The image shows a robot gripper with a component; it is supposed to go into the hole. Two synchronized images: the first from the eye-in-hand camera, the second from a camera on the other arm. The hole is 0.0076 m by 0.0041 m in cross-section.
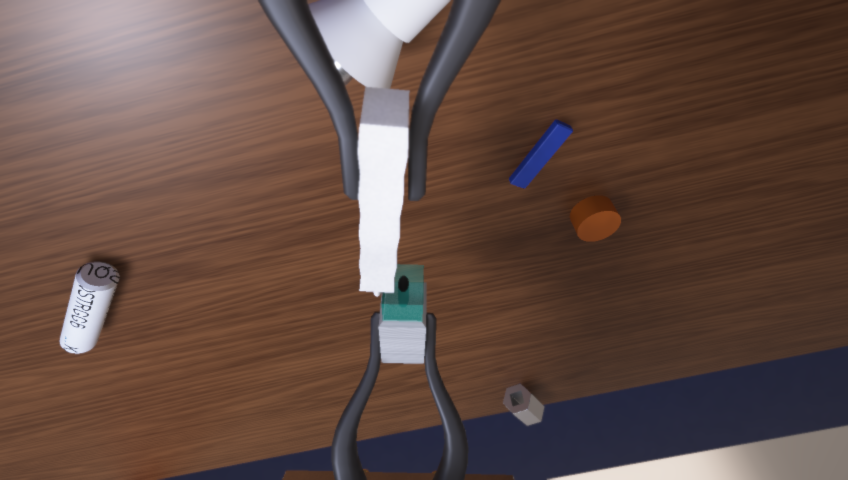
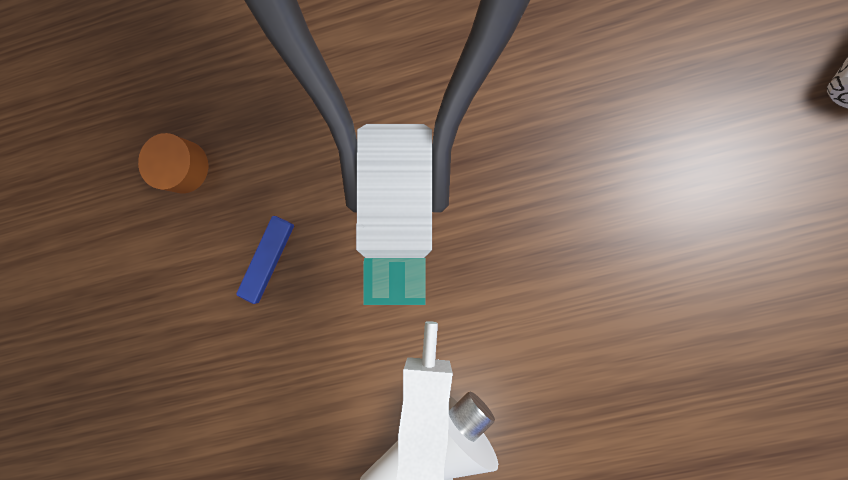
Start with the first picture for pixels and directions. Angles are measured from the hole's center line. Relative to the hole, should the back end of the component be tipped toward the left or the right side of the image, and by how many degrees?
Toward the left side, 4 degrees
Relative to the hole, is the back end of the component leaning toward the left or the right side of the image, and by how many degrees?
Toward the right side, 4 degrees
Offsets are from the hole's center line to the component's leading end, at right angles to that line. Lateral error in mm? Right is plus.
-9 mm
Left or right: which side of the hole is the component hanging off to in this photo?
left
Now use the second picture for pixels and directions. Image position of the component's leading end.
(431, 322)
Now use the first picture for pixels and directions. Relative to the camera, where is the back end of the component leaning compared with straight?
Toward the camera
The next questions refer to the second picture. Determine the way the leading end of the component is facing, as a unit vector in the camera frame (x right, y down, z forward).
[0.08, -0.99, 0.09]
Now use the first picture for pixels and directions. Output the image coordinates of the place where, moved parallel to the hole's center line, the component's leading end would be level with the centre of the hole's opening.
(378, 296)
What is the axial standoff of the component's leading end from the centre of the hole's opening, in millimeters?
5
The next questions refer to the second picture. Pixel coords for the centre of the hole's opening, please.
(396, 301)
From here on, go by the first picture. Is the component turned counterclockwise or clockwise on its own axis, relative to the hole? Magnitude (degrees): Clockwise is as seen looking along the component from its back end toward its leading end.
1° counterclockwise
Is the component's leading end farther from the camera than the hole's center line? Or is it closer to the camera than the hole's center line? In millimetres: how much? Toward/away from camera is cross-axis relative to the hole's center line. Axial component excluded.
5 mm closer
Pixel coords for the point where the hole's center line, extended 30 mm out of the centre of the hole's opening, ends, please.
(403, 227)
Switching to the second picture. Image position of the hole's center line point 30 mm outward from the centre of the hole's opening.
(396, 419)
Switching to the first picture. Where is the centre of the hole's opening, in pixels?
(403, 283)
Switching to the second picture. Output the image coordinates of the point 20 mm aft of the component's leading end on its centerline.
(425, 406)
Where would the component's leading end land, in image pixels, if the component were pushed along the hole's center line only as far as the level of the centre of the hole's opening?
(431, 303)
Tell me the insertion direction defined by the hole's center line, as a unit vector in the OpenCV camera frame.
[0.00, -1.00, 0.05]
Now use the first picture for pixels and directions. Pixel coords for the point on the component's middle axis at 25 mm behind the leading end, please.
(379, 243)
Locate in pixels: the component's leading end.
(377, 288)
